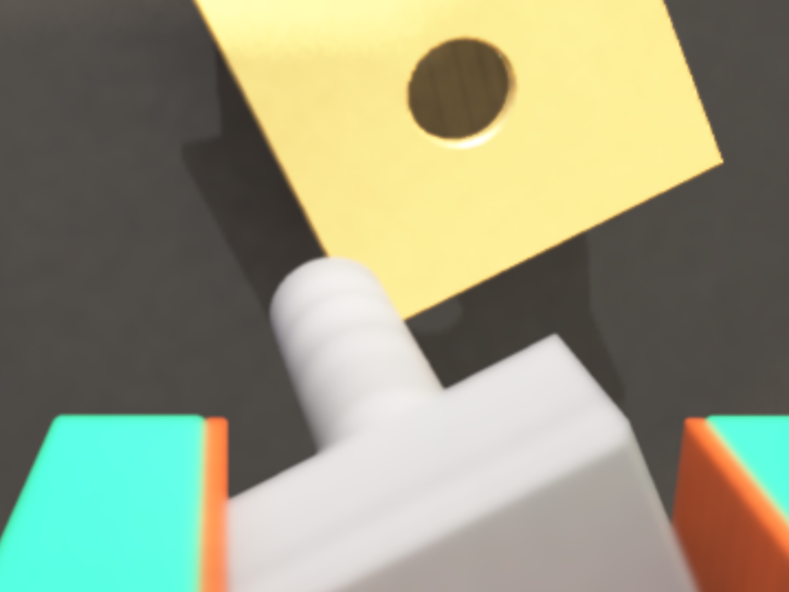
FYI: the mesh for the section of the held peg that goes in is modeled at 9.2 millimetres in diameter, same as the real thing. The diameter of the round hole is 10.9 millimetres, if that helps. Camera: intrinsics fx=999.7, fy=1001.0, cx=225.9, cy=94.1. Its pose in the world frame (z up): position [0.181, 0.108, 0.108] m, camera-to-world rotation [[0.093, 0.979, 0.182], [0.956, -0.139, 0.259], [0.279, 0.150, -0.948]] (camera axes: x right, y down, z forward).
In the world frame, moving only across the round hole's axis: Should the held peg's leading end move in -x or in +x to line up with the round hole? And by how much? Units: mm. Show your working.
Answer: Move right ≈ 17.9 mm, along [0.09, 0.98, 0.19]
Move down in the image ≈ -10.7 mm, along [0.99, -0.07, -0.10]
x: 17.9 × 0.09 + -10.7 × 0.99 = -9.0 mm
=> -x, 9.0 mm

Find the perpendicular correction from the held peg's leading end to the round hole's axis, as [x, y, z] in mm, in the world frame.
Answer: [-9.1, 18.2, 4.5]

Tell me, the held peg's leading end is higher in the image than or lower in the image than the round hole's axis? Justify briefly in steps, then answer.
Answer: Tip at (326, 306), round hole at (461, 92)
Gap along the axis ≈ 23.7 mm
Pushed straight in, it lands at (283, 199)
Its miss has a component of 101.5 px down in the image
Scale that way ≈ 9.49 px/mm
Offset = 101.5 / 9.49 = 10.7 mm
=> Lower

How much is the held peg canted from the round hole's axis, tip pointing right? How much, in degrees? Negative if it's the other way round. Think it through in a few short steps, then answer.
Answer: Tip at (326, 306)
20 mm back along its center line: (409, 483)
If it were straight, that would be at (388, 461)
The difference has a component of 22.7 px right
At about 16.5 px/mm, that's 22.7 / 16.5 = 1.4 mm
Its back end leans asin(1.4 / 20) = 4° that way, so its tip points left
=> -4

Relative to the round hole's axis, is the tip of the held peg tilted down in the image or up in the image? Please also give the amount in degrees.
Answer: Up, 5 degrees

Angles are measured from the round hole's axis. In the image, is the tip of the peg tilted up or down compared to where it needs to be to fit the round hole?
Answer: up

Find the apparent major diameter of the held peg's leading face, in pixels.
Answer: 103 px

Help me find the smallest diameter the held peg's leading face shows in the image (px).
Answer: 87 px

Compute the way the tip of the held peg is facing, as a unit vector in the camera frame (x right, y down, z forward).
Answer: [-0.16, -0.33, 0.93]
